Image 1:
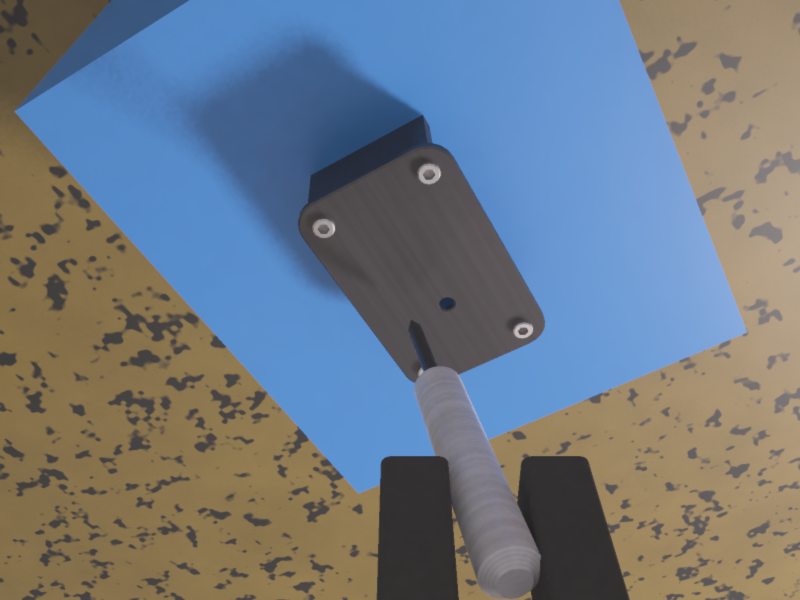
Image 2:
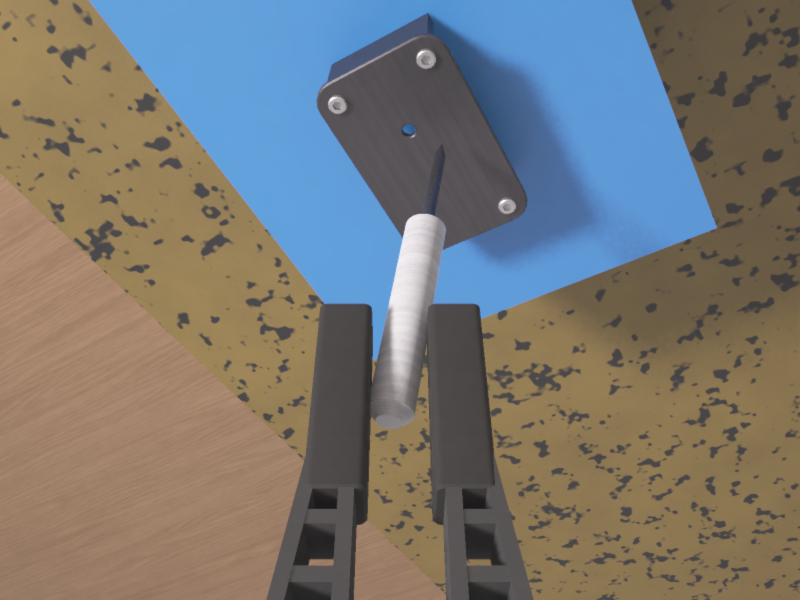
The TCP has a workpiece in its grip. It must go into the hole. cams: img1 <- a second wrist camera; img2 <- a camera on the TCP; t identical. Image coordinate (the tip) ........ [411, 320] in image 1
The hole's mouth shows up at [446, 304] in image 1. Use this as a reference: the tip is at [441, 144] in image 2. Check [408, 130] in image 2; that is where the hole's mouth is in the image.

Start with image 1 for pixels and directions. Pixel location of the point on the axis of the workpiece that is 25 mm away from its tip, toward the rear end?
[434, 377]
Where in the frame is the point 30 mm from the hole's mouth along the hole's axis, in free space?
[460, 397]
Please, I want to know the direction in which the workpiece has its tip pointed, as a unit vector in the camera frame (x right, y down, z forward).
[-0.15, -0.40, 0.90]
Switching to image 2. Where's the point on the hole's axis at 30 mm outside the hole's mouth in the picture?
[404, 194]
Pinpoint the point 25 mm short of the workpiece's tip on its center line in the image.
[428, 216]
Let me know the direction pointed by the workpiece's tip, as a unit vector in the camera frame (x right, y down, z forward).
[0.15, -0.76, 0.63]
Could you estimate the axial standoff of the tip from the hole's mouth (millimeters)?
6.1
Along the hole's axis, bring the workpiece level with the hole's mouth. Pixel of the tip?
[441, 133]
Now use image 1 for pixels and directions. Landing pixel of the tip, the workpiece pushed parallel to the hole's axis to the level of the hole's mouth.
[410, 303]
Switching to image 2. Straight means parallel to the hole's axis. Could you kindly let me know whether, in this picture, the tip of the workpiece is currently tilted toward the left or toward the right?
The tip is tilted toward the right.
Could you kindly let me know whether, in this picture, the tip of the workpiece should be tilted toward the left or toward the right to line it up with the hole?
The tip should be tilted toward the left.
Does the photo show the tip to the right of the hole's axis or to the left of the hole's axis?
right
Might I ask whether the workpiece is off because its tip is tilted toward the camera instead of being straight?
Yes
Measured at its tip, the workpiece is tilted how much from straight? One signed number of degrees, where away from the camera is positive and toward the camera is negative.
-11.6°
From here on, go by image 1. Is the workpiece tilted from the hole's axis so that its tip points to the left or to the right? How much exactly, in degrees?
7.9° left
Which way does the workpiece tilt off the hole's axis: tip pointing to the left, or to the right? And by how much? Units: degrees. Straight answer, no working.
7.9° left
